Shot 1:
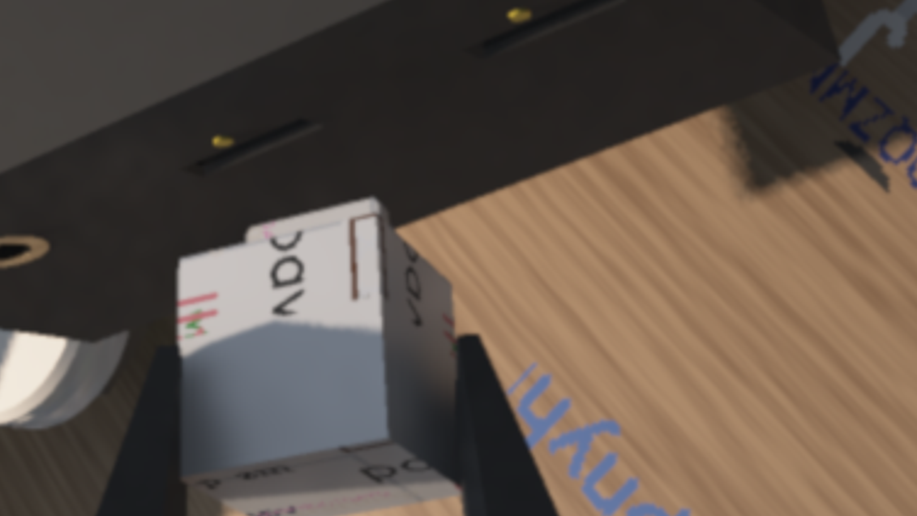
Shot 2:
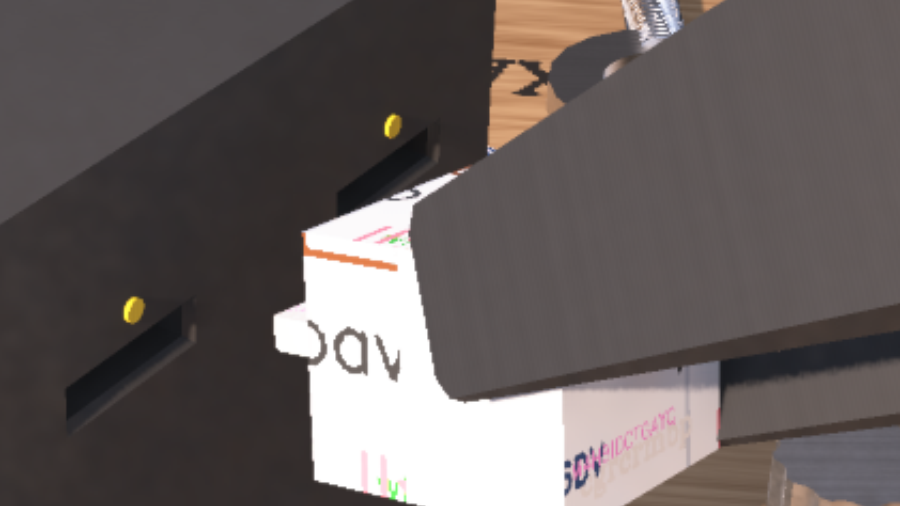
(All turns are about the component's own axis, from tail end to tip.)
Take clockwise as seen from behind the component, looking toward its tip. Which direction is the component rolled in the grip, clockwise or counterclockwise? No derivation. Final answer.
counterclockwise

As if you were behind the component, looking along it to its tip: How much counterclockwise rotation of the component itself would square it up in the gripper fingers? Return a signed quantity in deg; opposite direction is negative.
-25

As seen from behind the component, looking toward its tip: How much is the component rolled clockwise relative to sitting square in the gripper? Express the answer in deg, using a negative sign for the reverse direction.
-25
